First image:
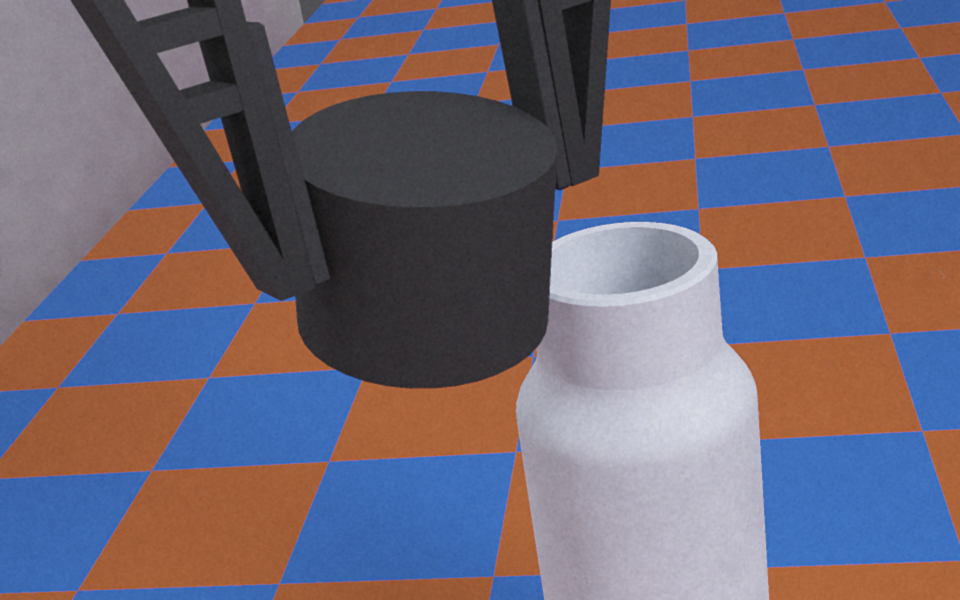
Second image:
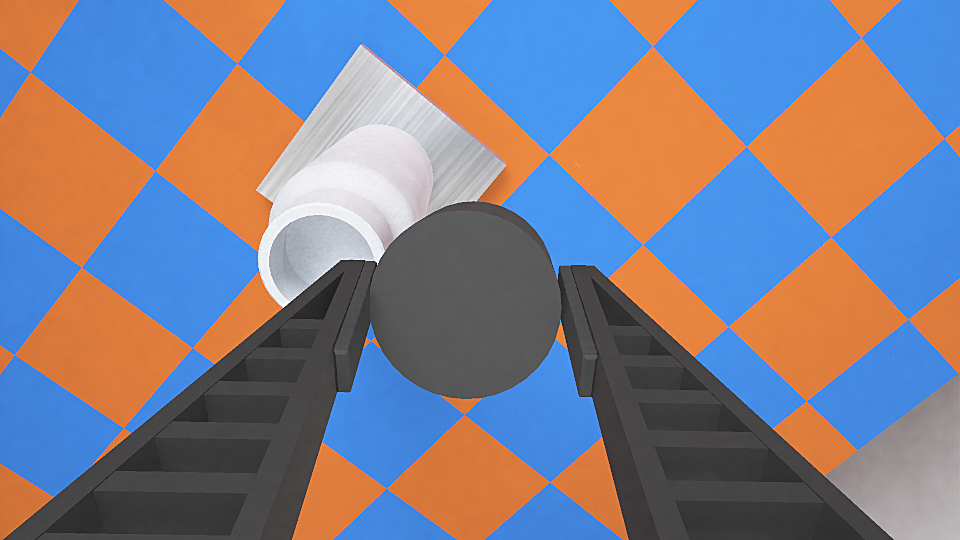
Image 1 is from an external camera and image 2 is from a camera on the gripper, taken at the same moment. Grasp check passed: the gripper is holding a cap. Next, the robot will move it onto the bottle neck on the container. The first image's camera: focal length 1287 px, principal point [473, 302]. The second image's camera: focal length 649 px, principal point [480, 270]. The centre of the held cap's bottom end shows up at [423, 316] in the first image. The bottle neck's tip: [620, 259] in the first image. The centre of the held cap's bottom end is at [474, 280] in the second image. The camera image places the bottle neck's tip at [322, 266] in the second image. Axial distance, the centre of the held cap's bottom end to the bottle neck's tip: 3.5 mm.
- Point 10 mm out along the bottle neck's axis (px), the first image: [613, 199]
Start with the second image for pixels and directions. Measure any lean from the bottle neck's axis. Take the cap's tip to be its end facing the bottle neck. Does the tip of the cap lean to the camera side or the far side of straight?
It leans to the far side, by 8°.
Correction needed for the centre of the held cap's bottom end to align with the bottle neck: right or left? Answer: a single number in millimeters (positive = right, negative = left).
-34
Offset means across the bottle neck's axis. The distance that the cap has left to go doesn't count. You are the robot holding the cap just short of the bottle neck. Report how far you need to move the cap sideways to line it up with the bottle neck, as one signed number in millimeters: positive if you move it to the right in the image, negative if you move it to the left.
-34 mm
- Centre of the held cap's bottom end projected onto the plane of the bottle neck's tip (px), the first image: [427, 338]
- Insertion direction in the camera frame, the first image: [0.15, 0.89, 0.43]
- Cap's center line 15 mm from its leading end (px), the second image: [469, 293]
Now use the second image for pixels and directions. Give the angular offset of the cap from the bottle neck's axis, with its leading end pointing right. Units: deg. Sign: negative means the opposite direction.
+7
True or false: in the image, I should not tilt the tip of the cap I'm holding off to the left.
False
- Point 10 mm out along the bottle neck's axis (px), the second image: [312, 281]
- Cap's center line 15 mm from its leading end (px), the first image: [422, 224]
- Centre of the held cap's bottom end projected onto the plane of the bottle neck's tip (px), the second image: [474, 275]
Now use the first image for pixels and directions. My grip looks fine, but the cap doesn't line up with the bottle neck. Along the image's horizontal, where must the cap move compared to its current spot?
To the right of it.
